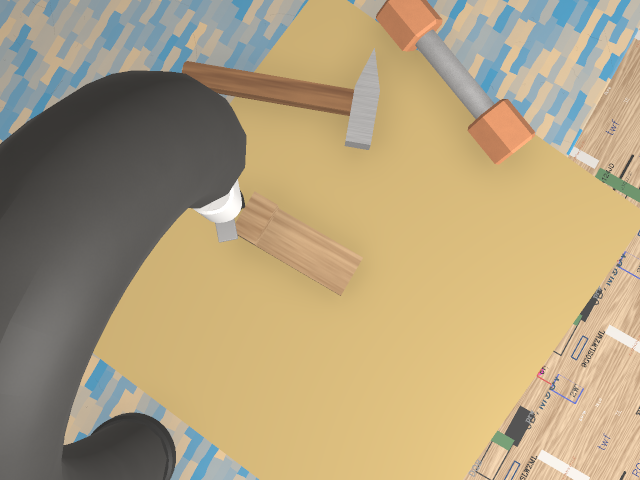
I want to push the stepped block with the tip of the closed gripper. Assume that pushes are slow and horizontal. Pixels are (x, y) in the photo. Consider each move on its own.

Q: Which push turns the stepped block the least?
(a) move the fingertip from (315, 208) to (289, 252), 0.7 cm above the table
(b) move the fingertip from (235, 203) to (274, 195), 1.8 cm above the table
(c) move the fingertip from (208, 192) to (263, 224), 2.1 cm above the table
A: (c)
